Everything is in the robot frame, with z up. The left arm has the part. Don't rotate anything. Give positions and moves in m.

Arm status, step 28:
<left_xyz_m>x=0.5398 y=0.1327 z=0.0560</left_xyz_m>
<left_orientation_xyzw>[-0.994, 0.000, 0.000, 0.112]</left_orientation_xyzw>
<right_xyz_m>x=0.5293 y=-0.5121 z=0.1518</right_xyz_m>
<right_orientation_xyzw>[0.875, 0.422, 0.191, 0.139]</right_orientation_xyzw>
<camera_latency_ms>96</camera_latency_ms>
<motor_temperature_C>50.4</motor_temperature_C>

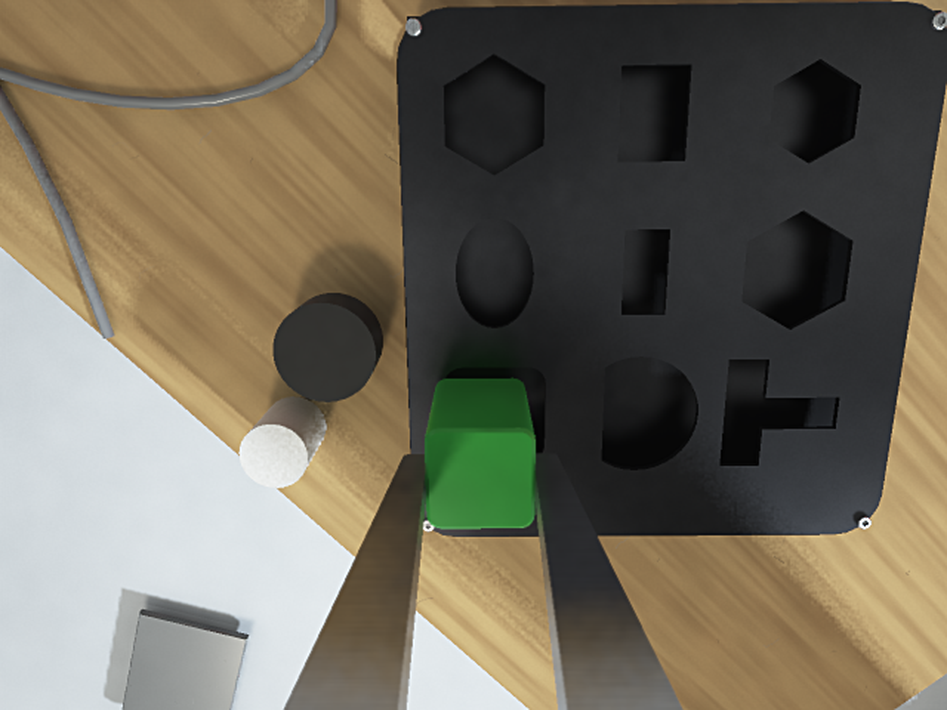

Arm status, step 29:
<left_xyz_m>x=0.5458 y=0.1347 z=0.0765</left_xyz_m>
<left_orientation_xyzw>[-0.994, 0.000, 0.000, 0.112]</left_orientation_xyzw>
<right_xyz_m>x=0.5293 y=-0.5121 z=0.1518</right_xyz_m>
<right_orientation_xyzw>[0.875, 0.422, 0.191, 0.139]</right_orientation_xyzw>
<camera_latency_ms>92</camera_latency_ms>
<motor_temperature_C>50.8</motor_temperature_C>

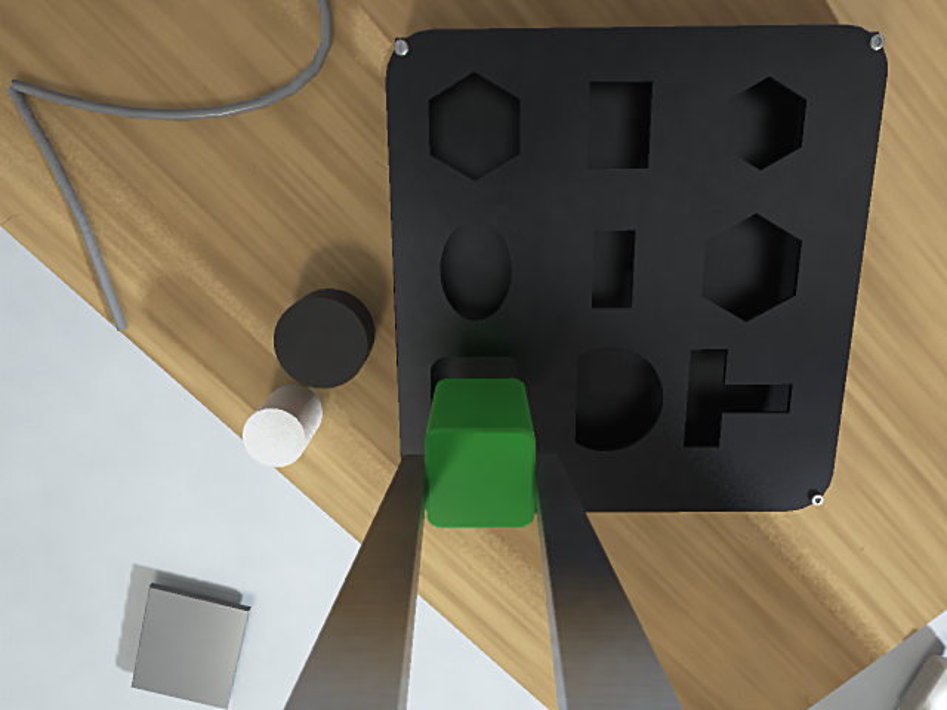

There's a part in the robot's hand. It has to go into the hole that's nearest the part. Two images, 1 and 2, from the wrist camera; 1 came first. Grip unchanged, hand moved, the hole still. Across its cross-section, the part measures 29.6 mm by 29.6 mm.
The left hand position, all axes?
x=0.5458 y=0.1347 z=0.0765
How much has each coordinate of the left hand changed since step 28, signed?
x=0.0060 y=0.0020 z=0.0205
